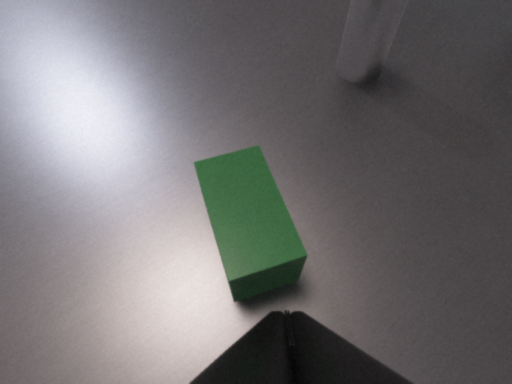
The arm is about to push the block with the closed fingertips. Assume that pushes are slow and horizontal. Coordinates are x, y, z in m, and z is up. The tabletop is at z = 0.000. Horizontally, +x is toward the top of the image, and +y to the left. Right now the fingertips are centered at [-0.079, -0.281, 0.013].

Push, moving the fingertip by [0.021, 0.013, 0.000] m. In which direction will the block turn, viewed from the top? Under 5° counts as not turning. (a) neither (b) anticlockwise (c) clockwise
c
